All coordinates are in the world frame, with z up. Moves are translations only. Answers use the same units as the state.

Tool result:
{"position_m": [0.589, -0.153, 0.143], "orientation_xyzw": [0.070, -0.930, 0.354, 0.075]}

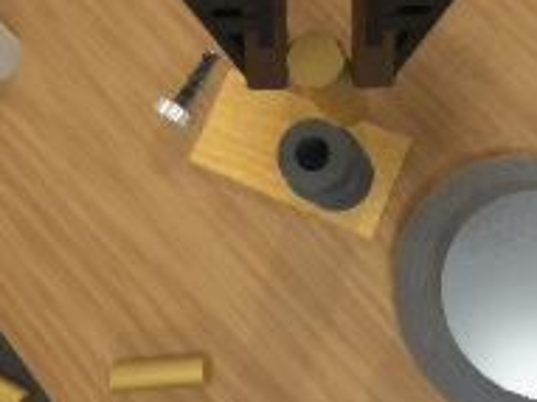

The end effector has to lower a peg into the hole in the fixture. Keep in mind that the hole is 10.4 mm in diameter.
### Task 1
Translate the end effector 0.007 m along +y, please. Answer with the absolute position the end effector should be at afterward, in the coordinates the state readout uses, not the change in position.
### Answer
[0.589, -0.146, 0.143]
